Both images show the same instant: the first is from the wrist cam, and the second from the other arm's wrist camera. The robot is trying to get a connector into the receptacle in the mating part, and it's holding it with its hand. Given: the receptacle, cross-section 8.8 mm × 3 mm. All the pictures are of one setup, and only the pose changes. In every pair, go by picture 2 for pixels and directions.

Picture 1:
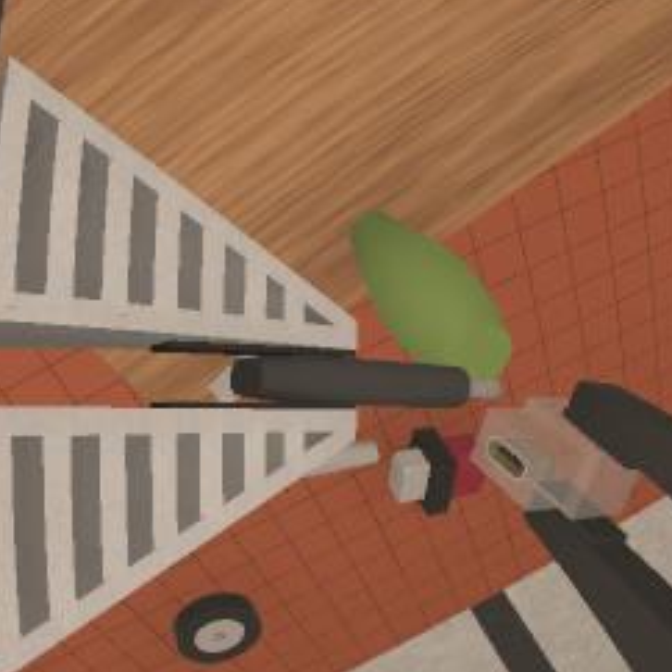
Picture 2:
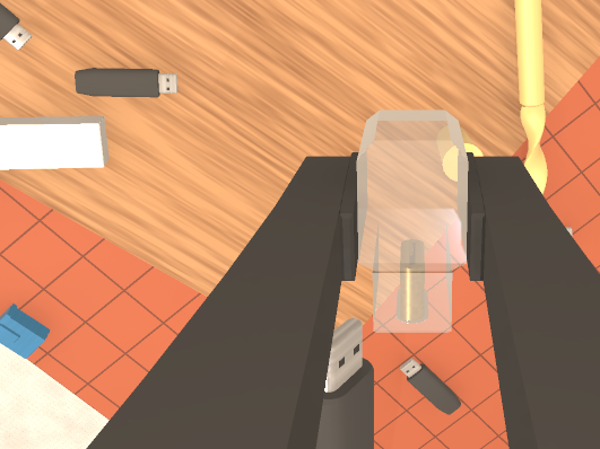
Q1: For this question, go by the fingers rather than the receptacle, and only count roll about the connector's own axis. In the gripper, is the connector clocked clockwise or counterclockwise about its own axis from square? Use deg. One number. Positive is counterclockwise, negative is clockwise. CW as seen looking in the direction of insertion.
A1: 0.0
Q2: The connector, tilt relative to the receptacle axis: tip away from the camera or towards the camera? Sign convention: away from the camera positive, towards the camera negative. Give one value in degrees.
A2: -0.8
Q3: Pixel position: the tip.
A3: [341, 331]

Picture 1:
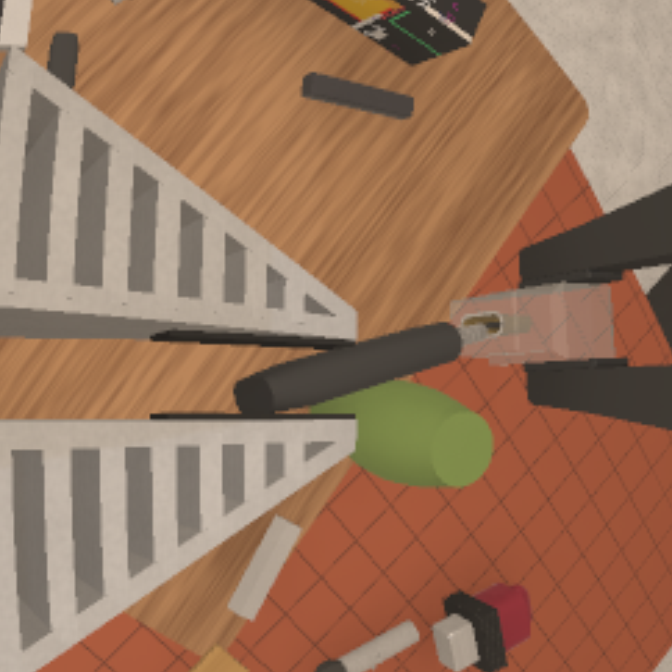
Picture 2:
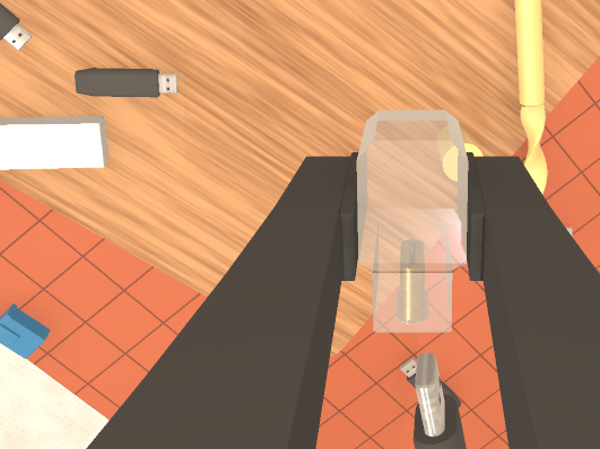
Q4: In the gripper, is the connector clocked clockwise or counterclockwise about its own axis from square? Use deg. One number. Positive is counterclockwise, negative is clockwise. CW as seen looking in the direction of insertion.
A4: +2.8
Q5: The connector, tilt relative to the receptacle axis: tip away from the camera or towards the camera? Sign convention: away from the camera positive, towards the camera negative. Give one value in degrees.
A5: +3.1
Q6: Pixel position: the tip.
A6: [425, 368]

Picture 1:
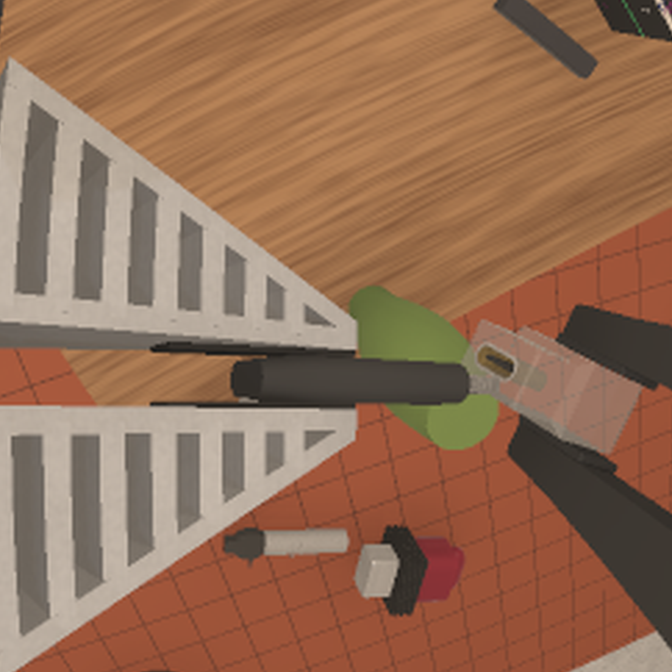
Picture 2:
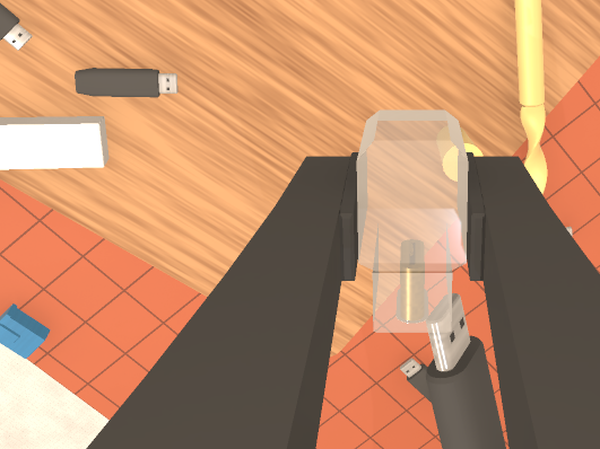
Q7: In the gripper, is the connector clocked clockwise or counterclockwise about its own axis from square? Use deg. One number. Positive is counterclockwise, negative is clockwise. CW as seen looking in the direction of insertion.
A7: 0.0
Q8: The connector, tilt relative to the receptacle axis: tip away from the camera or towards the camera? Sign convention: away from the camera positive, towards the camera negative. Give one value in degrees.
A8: +4.4
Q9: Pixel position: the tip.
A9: [443, 306]

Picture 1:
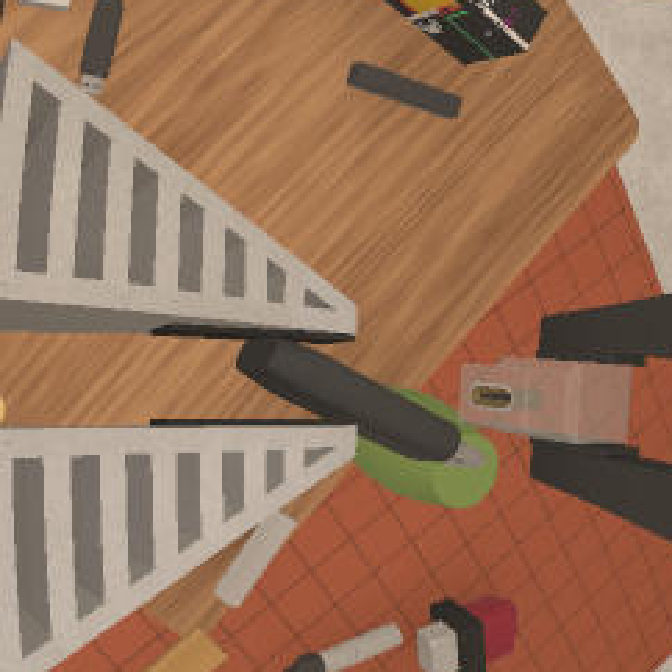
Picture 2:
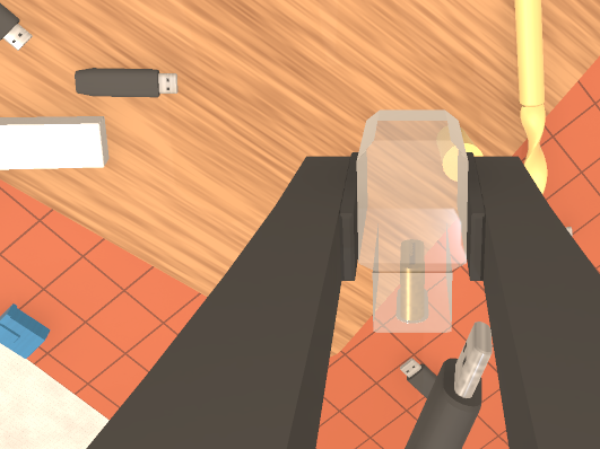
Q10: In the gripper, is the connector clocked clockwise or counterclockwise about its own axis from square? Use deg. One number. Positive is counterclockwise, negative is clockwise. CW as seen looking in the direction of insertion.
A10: -0.7
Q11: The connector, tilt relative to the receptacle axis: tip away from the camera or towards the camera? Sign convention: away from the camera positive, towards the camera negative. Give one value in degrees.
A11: +2.5
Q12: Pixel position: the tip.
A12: [483, 336]

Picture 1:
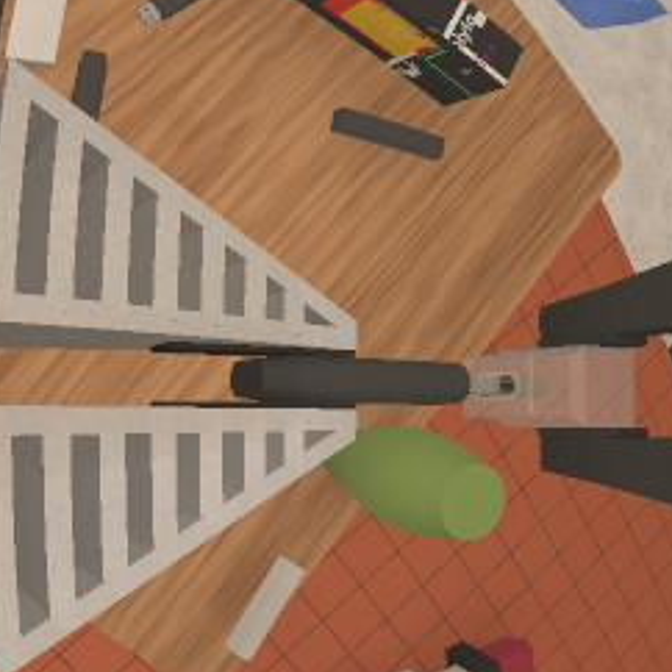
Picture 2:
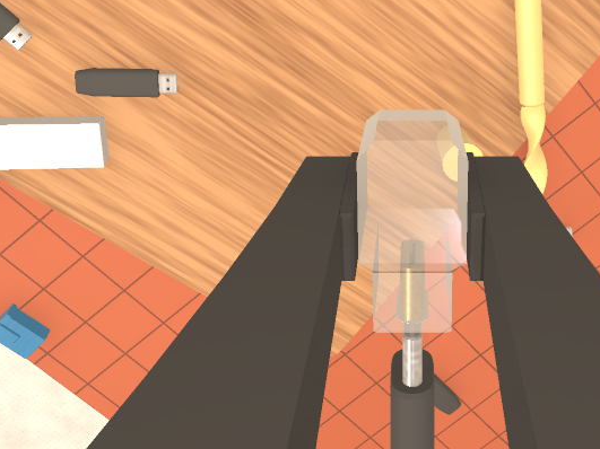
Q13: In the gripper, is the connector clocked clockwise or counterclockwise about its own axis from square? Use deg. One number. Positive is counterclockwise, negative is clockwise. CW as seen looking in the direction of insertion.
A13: 0.0
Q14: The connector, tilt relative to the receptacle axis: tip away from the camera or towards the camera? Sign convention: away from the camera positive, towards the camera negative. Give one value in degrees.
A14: 0.0
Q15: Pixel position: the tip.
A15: [412, 321]
